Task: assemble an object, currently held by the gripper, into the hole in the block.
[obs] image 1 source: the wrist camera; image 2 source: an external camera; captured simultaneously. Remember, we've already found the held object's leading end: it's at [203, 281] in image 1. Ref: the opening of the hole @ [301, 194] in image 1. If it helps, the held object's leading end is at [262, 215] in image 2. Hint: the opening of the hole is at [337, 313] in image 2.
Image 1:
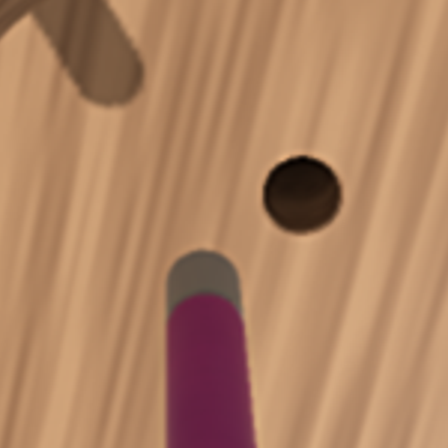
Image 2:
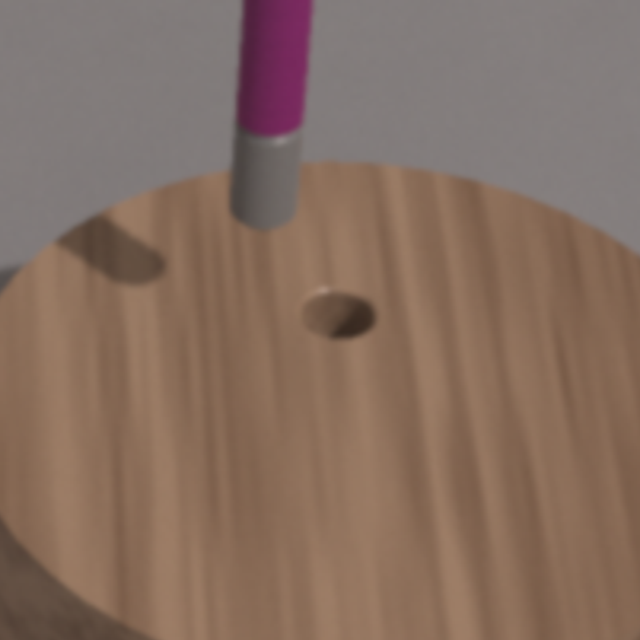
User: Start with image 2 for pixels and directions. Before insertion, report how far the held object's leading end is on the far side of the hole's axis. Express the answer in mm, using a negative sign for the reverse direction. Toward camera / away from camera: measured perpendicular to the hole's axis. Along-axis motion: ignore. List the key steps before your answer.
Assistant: Image 2: leading end at [262, 215], hole at [337, 313]
Image 1: leading end at [203, 281], hole at [301, 194]
Let g be the gap along the axis, d the offset away from image 2's camera, and s the offset to the right in image 2
s ≈ -8.7 mm
In image 2 it looks 9.3 mm out along the axis: 0.77 g + 0.64 d + 0.01 s = 9.3
In image 1 it looks 6.0 mm out along the axis: 0.3 g - 0.81 d + 0.5 s = 6.0
Solving: g = 17.4 mm, d = -6.3 mm
Final answer: -6.3

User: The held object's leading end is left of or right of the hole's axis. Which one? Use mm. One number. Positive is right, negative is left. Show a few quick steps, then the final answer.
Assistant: Leading end at [262, 215], hole at [337, 313]
Gap along the axis ≈ 17.6 mm
Pushed straight in, it lands at [252, 344]
Its miss has a component of 82.1 px left
Scale that way ≈ 9.43 px/mm
Offset = 82.1 / 9.43 = 8.7 mm
Final answer: -8.7

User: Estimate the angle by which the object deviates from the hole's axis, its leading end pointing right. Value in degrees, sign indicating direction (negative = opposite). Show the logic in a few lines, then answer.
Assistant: Leading end at [262, 215]
20 mm back along its center line: [273, 58]
If it were straight, that would be at [273, 58]
The difference has a component of 0.0 px right
At about 10.09 px/mm, that's 0.0 / 10.09 = 0.0 mm
Its rear end leans asin(0.0 / 20) = 0° that way
Final answer: 0
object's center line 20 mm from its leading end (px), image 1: [206, 361]
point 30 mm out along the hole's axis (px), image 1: [322, 297]
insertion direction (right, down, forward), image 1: [-0.03, -0.45, 0.89]
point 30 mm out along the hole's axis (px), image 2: [358, 88]
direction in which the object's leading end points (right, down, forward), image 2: [-0.01, 0.74, 0.67]
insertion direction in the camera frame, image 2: [-0.01, 0.74, 0.67]
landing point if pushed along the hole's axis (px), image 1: [200, 223]

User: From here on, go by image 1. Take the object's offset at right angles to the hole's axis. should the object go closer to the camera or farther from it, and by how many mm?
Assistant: closer to the camera, 1.6 mm

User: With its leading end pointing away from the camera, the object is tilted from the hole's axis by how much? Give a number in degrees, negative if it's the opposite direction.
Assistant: 0
